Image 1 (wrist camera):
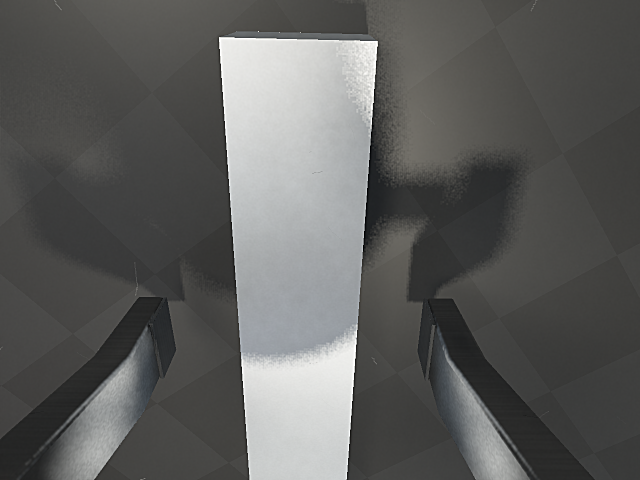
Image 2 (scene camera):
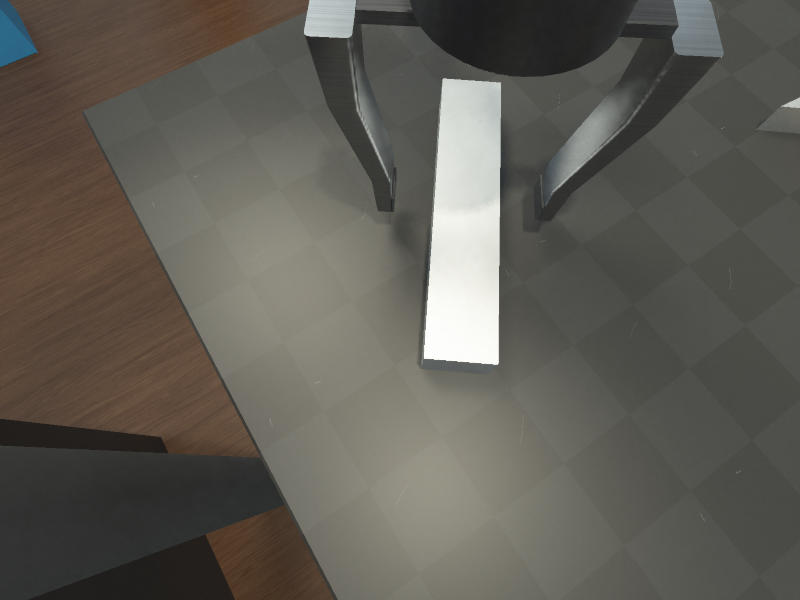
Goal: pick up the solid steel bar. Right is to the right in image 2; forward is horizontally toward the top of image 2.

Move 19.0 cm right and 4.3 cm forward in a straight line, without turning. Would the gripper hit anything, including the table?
Yes
